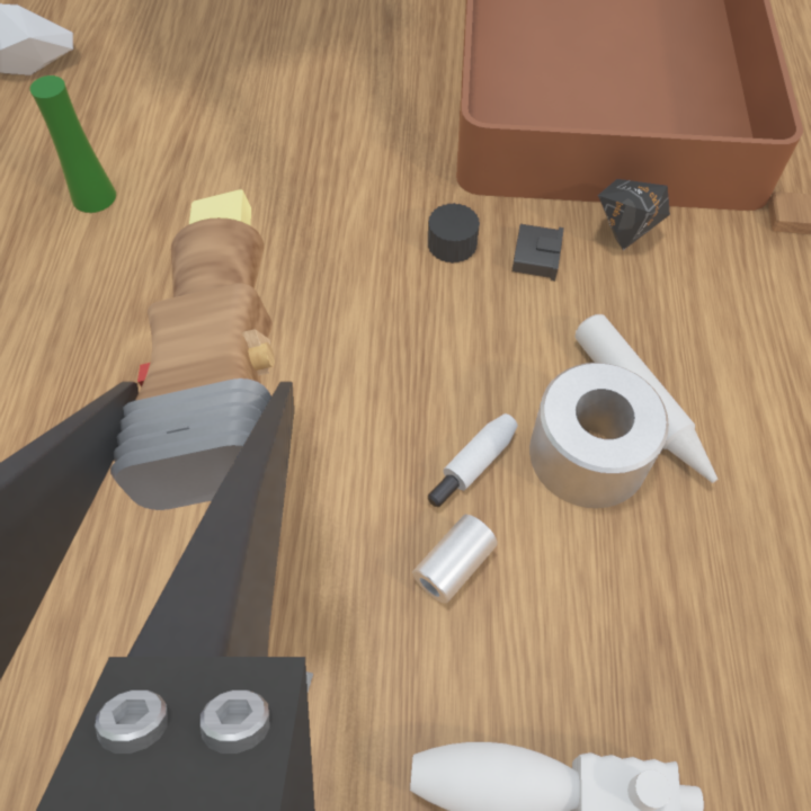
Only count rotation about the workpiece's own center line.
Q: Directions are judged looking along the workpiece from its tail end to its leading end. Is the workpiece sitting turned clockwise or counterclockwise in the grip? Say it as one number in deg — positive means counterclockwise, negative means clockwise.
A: 13.0
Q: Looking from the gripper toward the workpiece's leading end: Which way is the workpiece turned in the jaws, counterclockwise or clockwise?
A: counterclockwise
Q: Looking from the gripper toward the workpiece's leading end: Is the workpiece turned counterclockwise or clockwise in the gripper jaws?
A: counterclockwise
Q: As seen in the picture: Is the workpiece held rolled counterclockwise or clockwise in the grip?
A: counterclockwise
